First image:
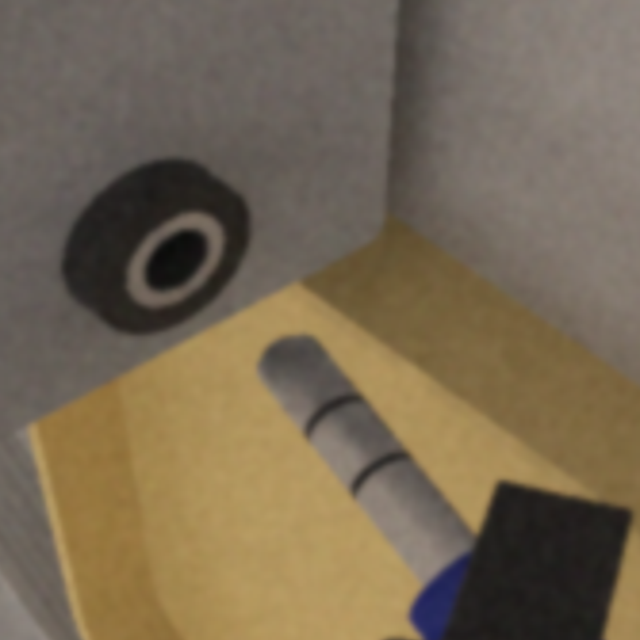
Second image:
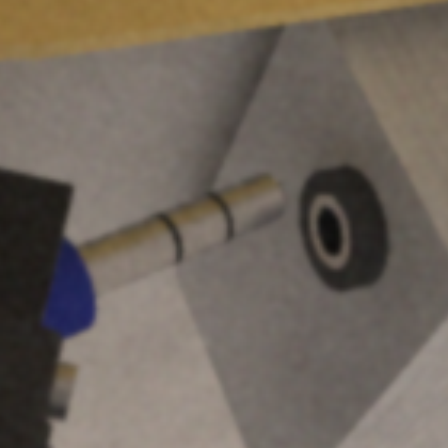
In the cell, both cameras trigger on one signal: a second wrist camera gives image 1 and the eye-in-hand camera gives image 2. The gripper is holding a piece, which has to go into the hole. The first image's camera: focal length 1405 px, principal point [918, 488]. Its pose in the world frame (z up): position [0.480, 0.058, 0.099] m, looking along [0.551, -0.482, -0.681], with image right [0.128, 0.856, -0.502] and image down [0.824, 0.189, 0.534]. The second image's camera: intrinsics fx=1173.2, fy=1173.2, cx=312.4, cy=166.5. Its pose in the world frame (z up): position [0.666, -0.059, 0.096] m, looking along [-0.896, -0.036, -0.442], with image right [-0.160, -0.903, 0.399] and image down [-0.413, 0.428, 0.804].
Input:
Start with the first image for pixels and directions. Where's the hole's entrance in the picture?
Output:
[176, 260]
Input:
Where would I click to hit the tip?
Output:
[282, 351]
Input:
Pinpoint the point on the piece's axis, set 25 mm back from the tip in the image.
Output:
[436, 542]
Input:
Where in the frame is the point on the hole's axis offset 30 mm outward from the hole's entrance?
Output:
[429, 451]
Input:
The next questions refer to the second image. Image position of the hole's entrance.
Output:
[329, 231]
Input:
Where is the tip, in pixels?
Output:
[274, 193]
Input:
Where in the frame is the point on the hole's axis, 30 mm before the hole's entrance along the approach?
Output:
[115, 278]
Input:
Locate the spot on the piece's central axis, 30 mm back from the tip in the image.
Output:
[66, 279]
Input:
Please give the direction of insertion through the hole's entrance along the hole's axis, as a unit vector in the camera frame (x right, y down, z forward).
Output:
[0.86, -0.16, 0.48]
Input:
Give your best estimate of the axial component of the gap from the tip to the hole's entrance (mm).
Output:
9.2 mm
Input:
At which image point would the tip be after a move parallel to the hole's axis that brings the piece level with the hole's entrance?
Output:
[336, 181]
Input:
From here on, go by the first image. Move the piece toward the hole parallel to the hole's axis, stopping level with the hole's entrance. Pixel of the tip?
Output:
[211, 297]
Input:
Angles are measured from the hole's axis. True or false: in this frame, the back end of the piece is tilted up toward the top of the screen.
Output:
False
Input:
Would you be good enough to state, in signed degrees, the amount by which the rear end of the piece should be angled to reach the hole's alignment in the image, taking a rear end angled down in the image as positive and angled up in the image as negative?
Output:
-12°
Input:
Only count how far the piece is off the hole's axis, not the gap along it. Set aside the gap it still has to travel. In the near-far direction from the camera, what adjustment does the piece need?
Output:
Move it nearer the camera.
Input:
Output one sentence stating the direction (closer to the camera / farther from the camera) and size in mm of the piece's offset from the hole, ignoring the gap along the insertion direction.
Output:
The piece is 7.5 mm farther from the camera.
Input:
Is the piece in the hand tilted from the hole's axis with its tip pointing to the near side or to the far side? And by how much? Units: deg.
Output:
far side, 4 degrees
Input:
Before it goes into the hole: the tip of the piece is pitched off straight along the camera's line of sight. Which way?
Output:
Away from the lens
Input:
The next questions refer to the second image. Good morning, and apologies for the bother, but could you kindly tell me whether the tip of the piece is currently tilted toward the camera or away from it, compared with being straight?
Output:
Away
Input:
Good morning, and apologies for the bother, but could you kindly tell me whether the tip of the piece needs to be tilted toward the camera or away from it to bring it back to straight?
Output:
Toward
